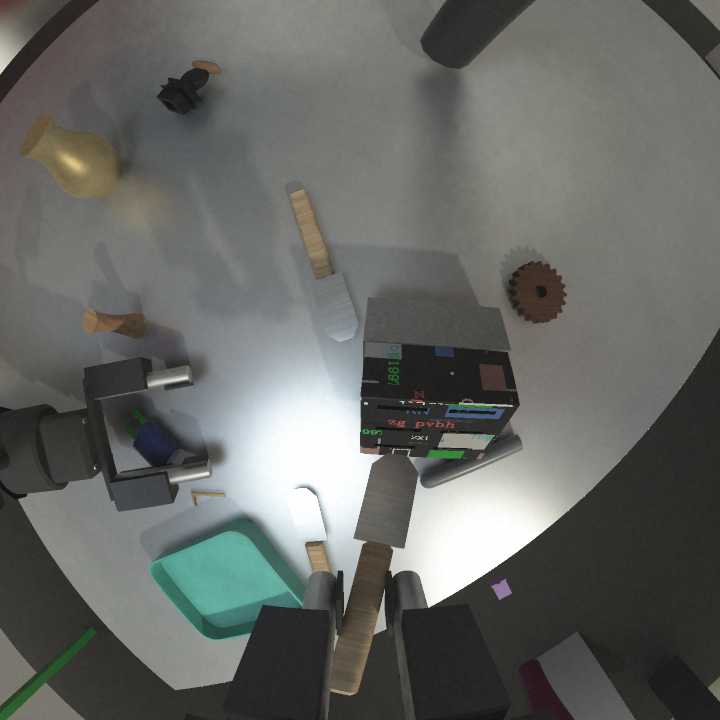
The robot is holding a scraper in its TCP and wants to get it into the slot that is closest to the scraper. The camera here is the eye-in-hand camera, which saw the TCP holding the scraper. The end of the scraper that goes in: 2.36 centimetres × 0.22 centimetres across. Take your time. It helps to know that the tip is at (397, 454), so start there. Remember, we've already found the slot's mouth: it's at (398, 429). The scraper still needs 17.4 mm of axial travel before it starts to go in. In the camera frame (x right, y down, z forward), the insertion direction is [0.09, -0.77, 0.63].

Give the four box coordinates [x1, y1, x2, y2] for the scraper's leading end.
[388, 452, 407, 457]
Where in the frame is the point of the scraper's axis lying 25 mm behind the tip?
(388, 501)
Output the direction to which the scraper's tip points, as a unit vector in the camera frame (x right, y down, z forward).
[0.23, -0.75, 0.62]
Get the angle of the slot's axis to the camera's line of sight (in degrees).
62°
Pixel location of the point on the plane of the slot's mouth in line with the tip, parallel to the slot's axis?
(398, 425)
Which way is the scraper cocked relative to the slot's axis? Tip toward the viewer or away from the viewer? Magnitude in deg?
Away, 1°
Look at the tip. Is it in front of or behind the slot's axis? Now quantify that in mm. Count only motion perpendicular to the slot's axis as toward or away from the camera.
In front, 4.9 mm
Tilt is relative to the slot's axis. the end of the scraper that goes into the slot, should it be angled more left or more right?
left
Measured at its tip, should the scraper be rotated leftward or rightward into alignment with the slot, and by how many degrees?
Leftward, 8°
